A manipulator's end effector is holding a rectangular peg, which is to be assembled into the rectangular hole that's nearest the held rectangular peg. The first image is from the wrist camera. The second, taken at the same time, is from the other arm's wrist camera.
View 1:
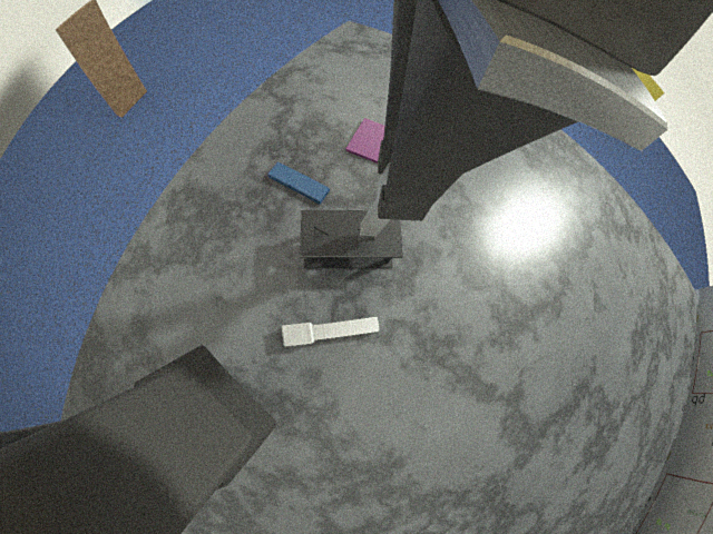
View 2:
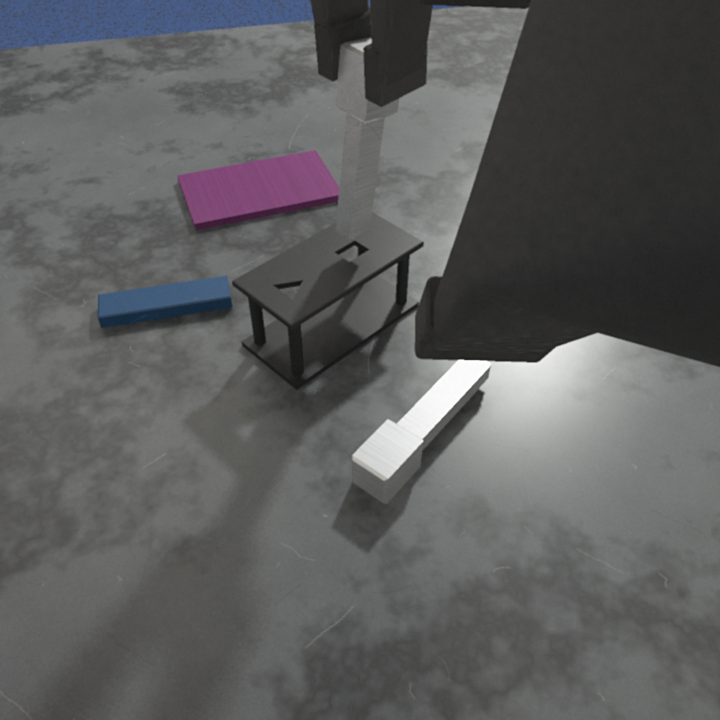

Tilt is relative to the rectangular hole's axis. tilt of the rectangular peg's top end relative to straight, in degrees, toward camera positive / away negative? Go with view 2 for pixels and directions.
-3°
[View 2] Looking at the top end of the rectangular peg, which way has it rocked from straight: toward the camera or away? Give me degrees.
Away from the camera, 3°
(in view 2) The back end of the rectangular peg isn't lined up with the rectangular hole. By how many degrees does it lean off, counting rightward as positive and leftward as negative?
+6°
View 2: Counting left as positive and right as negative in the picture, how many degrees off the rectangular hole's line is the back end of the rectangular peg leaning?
-6°
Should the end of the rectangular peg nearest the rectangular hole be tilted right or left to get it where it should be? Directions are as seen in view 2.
right
